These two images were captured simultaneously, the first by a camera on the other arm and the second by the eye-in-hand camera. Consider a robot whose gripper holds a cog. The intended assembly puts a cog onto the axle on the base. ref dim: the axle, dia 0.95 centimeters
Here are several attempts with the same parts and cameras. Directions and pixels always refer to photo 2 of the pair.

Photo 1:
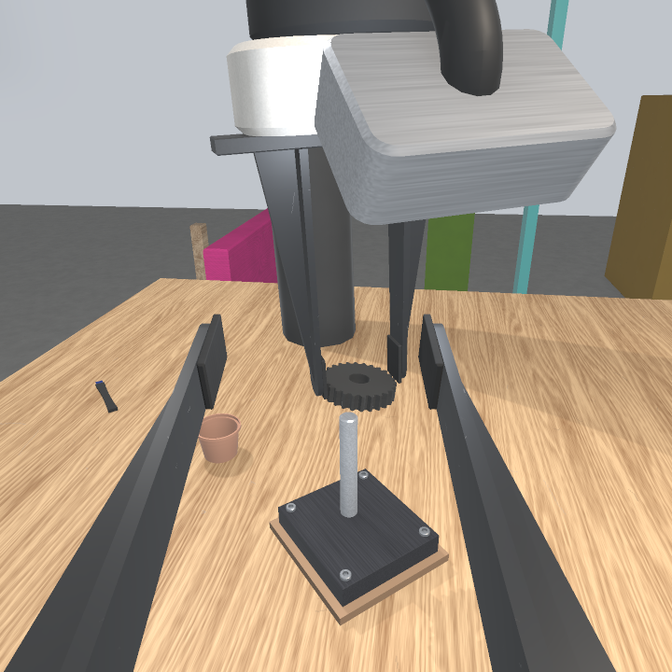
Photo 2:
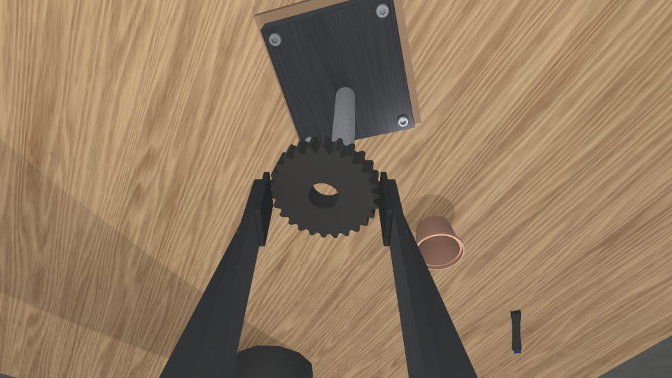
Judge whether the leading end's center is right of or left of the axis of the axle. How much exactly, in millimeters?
Left, 5 mm

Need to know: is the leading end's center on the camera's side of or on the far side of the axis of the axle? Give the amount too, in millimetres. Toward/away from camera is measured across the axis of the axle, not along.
0 mm
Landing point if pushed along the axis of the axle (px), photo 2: (329, 163)
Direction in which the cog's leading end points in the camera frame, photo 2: [0.15, -0.58, 0.80]

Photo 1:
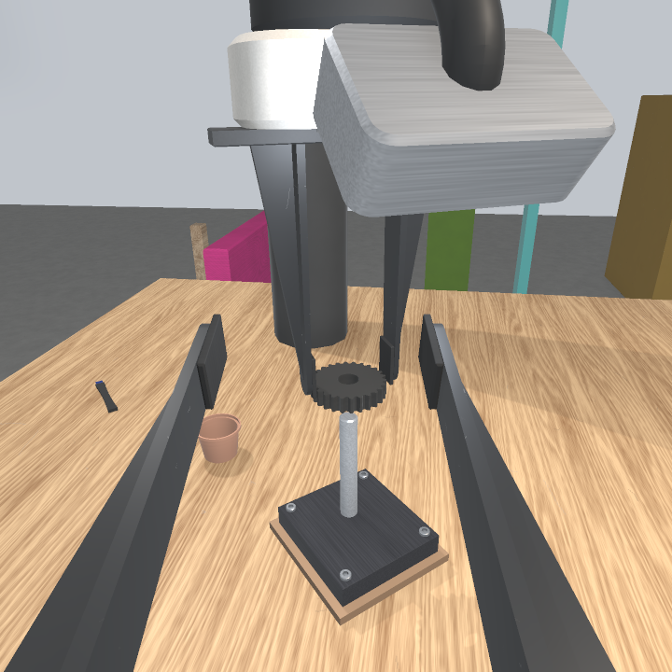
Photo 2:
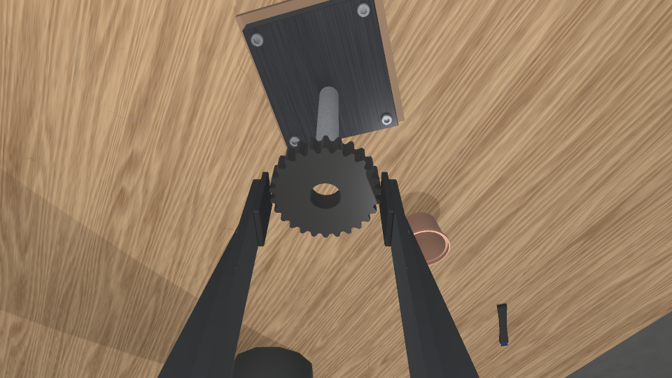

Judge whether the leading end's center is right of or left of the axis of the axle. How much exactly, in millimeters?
0 mm

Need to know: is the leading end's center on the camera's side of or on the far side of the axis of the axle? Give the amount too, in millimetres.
0 mm

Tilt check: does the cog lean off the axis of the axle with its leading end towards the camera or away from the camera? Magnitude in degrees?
0°
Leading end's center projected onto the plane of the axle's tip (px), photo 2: (326, 162)
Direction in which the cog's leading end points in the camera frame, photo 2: [0.00, -0.59, 0.81]

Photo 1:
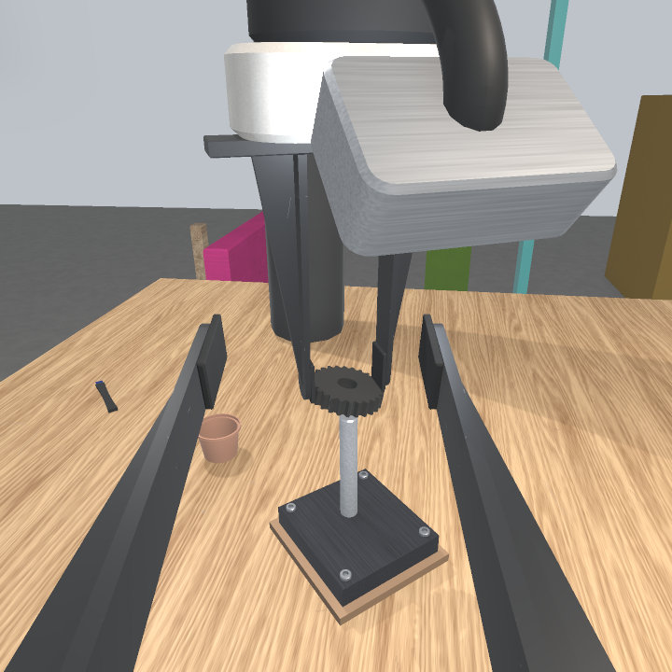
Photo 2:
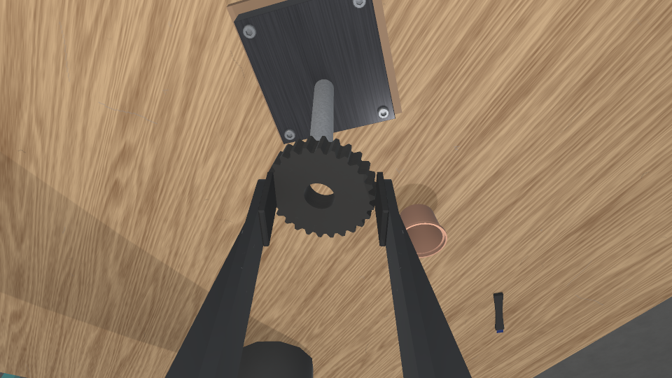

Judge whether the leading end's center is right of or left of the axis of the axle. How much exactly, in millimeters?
Right, 2 mm

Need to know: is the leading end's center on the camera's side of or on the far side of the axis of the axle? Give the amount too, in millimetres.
Far side, 1 mm

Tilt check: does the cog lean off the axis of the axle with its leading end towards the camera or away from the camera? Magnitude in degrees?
Away, 2°
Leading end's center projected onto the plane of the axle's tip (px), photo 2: (324, 164)
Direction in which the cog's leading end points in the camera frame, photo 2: [0.18, -0.59, 0.79]

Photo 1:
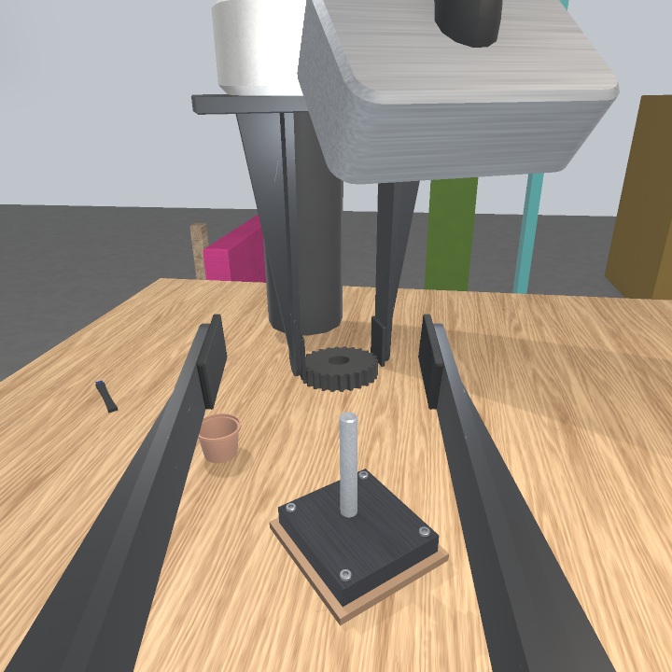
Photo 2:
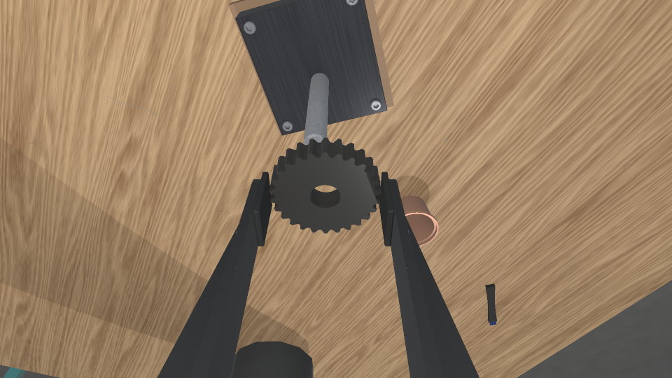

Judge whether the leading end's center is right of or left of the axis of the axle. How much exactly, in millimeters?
Right, 5 mm

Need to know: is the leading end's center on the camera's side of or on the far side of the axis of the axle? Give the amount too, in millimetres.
Camera's side, 1 mm

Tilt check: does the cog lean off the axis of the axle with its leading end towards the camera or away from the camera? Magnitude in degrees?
Towards, 5°
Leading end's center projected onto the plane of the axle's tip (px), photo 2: (327, 143)
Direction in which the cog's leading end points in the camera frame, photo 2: [0.00, -0.68, 0.73]

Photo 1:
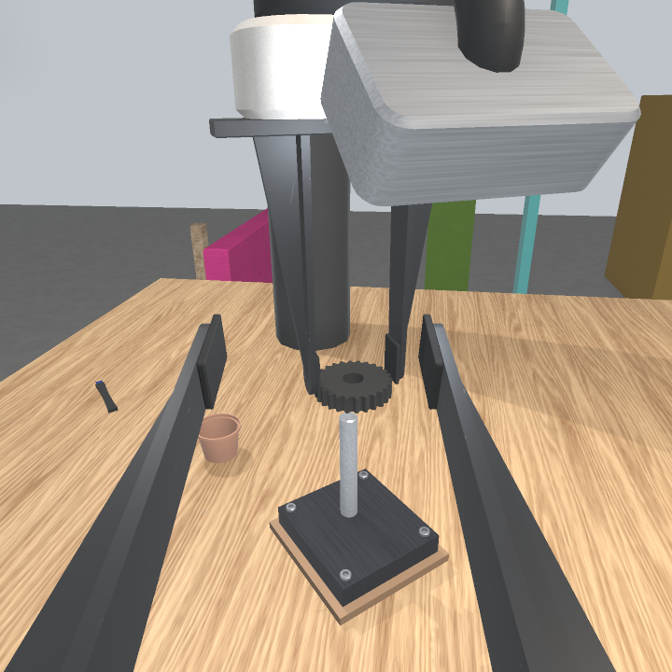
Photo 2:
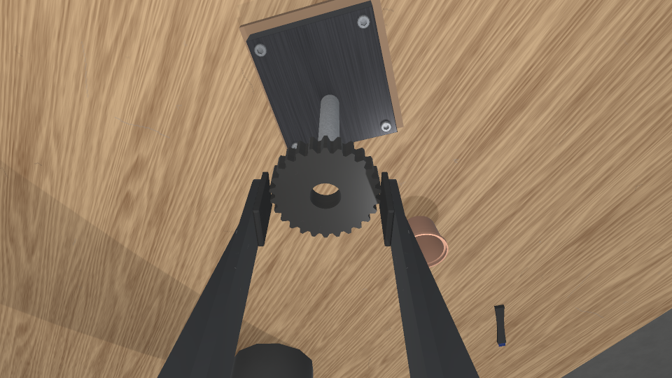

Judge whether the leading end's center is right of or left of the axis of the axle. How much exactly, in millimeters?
Left, 1 mm

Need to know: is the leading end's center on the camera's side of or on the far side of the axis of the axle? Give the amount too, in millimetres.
Camera's side, 6 mm

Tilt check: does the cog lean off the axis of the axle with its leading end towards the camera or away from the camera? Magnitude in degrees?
0°
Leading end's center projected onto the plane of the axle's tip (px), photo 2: (326, 157)
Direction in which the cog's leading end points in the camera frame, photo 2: [-0.01, -0.59, 0.81]

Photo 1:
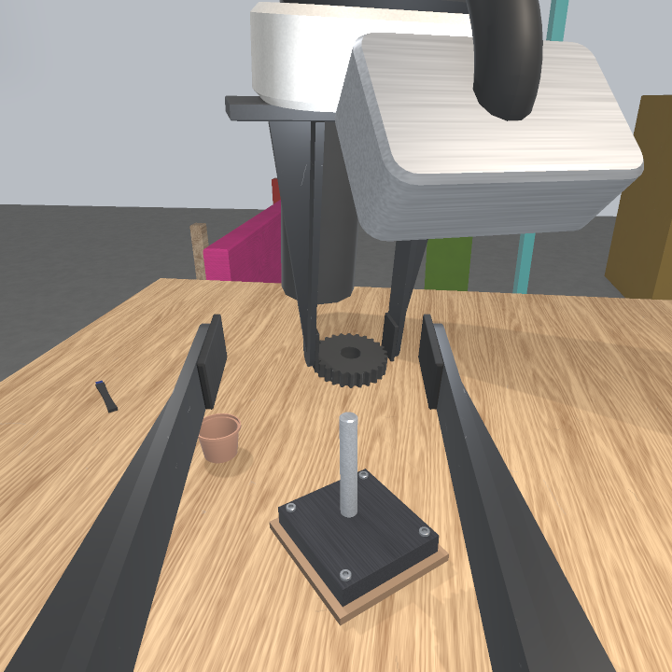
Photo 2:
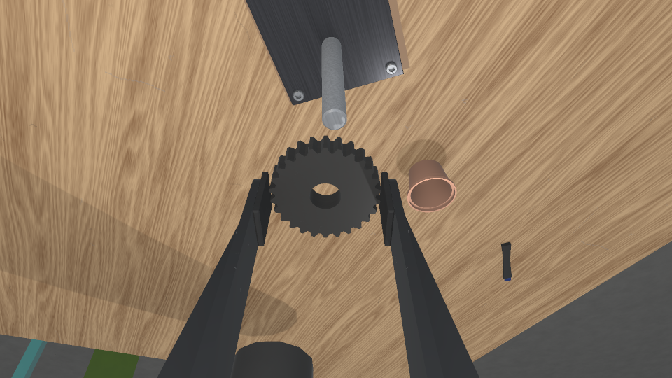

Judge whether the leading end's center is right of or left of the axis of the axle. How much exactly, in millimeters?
Left, 4 mm

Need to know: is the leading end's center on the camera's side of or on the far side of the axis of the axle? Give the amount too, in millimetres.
Far side, 10 mm

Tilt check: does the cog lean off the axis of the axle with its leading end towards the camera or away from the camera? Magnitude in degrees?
Away, 8°
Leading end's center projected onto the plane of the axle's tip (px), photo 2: (325, 141)
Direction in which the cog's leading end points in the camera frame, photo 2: [0.00, -0.59, 0.81]
